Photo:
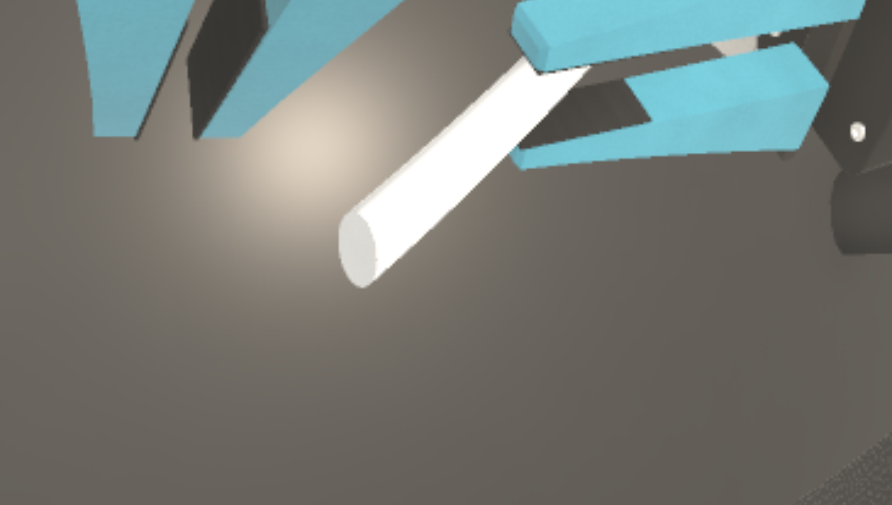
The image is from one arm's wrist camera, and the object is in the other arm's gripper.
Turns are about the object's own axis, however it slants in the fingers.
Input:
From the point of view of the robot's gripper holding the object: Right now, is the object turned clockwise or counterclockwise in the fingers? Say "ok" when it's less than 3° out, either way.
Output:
ok
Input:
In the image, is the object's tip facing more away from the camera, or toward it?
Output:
Toward
